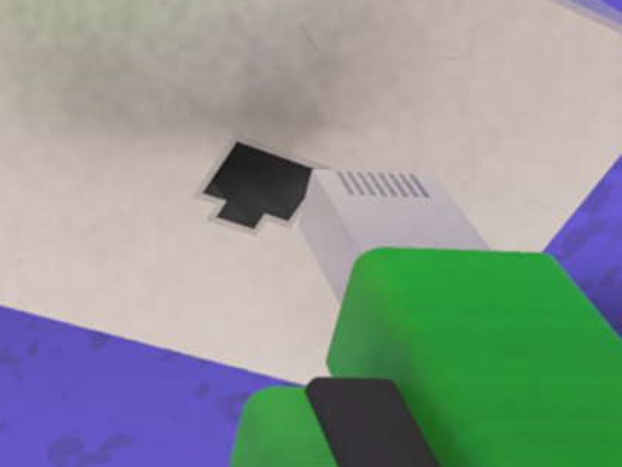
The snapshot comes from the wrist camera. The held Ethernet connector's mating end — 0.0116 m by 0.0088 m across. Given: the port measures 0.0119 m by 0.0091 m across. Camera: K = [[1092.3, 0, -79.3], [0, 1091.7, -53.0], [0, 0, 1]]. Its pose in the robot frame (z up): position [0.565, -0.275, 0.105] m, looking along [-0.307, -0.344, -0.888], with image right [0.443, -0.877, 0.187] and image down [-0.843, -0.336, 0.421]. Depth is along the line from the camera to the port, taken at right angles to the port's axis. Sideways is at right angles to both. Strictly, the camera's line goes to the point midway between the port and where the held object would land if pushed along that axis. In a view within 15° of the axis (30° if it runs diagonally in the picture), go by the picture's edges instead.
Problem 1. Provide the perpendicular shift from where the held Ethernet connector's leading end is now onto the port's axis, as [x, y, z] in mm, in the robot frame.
[-7.0, 0.9, 0.0]
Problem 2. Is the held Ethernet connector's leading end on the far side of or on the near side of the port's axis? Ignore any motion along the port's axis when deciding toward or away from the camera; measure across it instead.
Near side
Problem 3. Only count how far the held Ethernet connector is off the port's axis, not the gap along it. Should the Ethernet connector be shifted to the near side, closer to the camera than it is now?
No
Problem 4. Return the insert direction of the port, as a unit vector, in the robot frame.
[0.00, 0.00, -1.00]
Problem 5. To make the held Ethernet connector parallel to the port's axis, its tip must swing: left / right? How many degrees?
Left, 6.5°
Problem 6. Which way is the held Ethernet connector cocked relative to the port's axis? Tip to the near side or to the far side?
Far side
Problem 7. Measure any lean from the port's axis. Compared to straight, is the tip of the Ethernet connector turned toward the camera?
No
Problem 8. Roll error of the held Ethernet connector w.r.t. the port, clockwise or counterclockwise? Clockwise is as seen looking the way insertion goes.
Counterclockwise
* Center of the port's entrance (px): (263,182)
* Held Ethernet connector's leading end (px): (364,198)
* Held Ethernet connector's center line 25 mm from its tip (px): (497,407)
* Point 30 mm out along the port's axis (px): (434,407)
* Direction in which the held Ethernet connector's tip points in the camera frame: [-0.03, -0.41, 0.91]
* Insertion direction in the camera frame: [-0.19, -0.42, 0.89]
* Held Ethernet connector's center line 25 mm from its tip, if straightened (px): (547,407)
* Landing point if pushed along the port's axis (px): (305,131)
